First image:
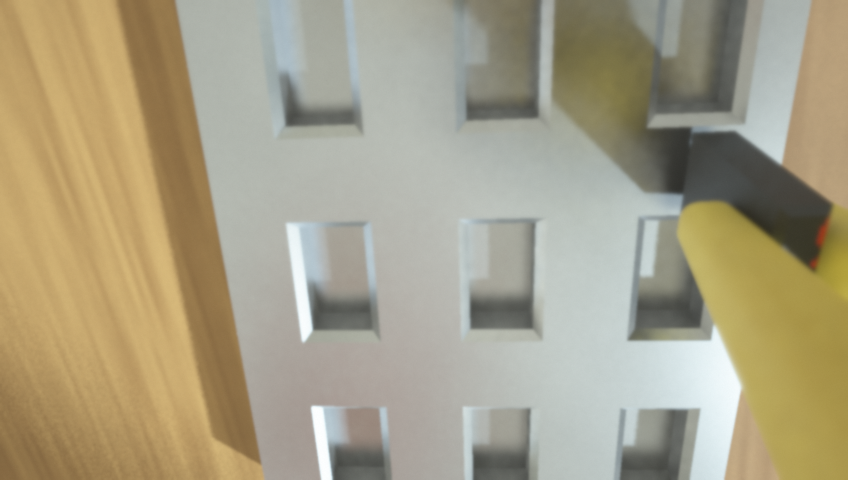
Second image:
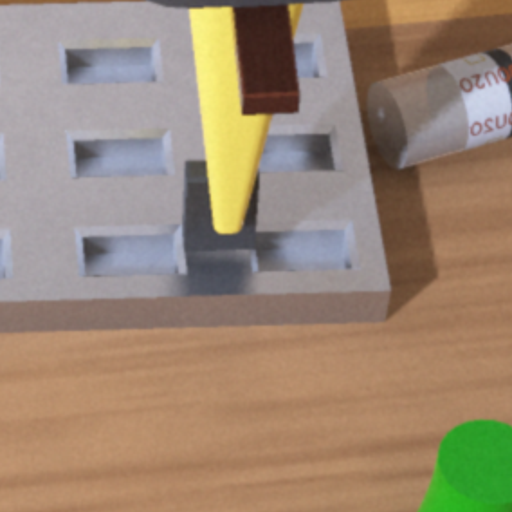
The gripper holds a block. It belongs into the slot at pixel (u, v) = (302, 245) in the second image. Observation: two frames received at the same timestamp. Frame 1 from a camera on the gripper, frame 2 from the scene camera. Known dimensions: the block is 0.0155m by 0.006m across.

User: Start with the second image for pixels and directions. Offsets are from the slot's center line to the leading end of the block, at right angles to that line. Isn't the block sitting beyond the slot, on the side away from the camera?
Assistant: No
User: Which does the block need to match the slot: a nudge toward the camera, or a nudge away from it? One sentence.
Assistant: It needs a nudge away from the camera.
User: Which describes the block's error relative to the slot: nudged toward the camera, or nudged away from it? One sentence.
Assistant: It's nudged toward the camera.
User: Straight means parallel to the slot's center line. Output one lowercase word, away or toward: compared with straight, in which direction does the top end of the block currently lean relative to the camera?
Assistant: toward
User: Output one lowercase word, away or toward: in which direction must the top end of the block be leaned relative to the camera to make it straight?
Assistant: away
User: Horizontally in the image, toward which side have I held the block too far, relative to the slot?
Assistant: The left.
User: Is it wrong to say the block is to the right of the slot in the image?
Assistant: Yes
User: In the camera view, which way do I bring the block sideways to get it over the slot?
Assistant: To the right
